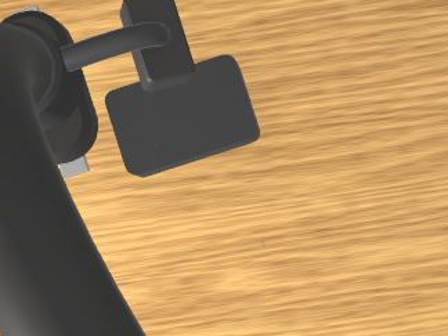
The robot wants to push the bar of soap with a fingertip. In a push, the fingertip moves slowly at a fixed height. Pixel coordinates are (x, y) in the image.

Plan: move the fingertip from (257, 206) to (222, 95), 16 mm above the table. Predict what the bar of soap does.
It slides, and turns counterclockwise by about 35° (seen from above).
